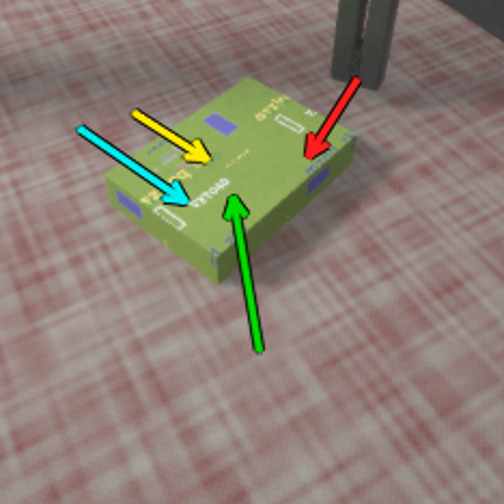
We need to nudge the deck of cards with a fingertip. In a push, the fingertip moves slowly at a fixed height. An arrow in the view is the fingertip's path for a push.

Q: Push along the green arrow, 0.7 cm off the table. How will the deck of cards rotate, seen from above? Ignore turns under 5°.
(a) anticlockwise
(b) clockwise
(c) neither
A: b
